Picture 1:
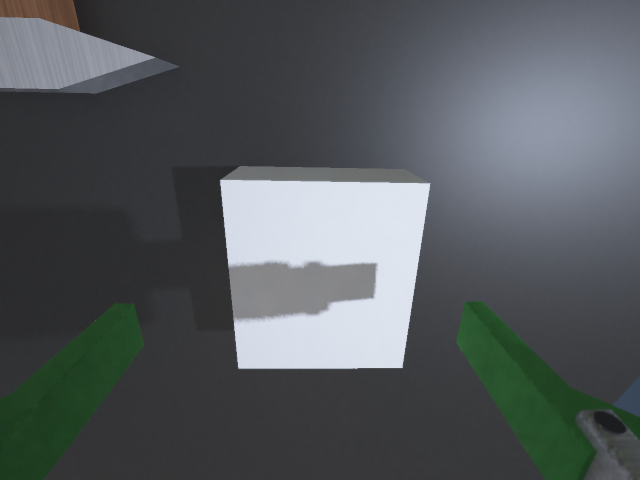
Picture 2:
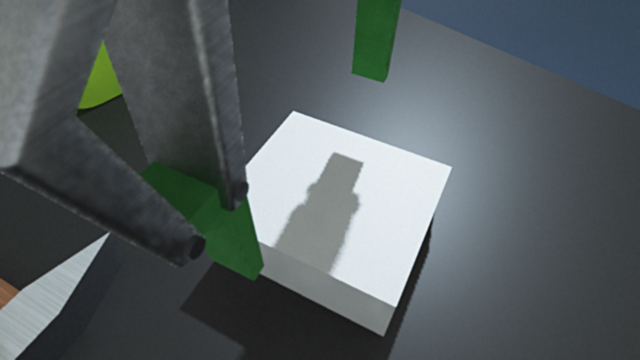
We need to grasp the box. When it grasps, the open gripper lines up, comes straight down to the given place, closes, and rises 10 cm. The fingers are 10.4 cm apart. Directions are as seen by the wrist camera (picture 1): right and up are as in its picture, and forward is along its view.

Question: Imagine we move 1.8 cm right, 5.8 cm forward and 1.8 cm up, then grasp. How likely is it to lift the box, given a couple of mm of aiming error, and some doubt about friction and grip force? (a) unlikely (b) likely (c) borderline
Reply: c

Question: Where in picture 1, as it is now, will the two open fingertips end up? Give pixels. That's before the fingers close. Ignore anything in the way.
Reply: [241, 259] and [444, 258]

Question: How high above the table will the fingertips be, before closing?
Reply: 0.7 cm

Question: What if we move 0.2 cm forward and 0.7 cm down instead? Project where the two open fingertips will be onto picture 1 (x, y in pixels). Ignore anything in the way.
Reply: [142, 346] and [458, 343]

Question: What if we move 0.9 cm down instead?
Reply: [139, 354] and [460, 351]

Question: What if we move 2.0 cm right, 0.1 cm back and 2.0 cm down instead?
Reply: [200, 389] and [523, 385]

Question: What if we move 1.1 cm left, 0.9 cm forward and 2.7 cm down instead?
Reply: [124, 394] and [419, 391]

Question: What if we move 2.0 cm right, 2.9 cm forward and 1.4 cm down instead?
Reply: [229, 338] and [477, 336]

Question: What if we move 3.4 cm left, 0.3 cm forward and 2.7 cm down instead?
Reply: [42, 405] and [357, 400]

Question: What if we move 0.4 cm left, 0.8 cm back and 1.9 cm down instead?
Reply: [111, 398] and [459, 393]
